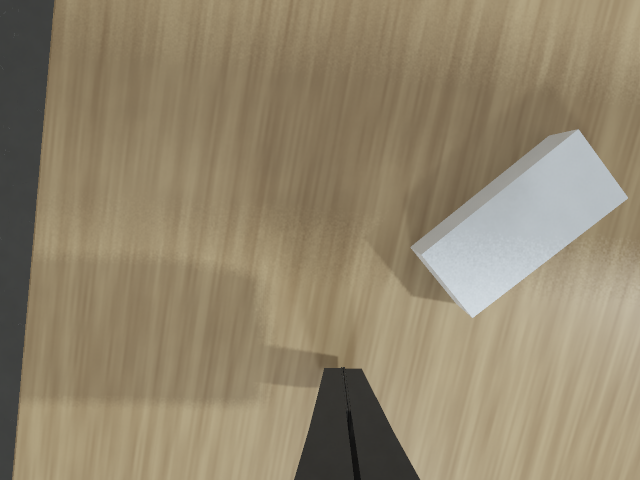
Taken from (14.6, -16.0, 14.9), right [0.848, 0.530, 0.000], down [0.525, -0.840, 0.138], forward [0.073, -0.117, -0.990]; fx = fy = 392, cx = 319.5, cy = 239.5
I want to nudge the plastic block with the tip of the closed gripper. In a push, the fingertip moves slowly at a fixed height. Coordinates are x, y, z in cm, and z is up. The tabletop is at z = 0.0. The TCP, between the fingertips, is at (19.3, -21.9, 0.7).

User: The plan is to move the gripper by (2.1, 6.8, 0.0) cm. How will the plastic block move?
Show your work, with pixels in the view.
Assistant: The push goes from (342, 383) to (489, 266).
In the view, it goes mostly right.
The center of mass is at (511, 224).
The push's line passes below the center of mass.
Pushing right, below the center of mass, turns it counterclockwise.
Answer: It slides, and turns counterclockwise by about 15° (seen from above).

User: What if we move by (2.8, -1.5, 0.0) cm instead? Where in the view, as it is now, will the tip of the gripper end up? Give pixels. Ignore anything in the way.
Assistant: (382, 448)

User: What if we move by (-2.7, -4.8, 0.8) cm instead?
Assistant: (213, 461)
